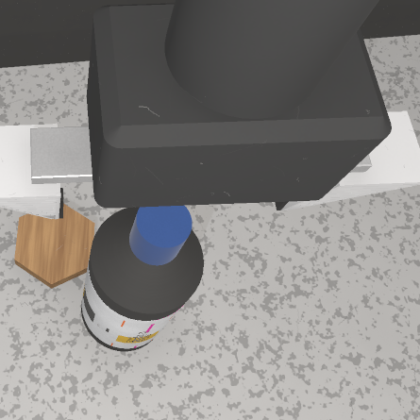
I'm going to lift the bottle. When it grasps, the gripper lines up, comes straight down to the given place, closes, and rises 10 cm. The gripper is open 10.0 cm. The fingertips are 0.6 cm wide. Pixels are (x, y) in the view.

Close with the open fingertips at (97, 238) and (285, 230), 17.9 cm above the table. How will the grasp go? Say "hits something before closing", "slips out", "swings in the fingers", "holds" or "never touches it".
holds
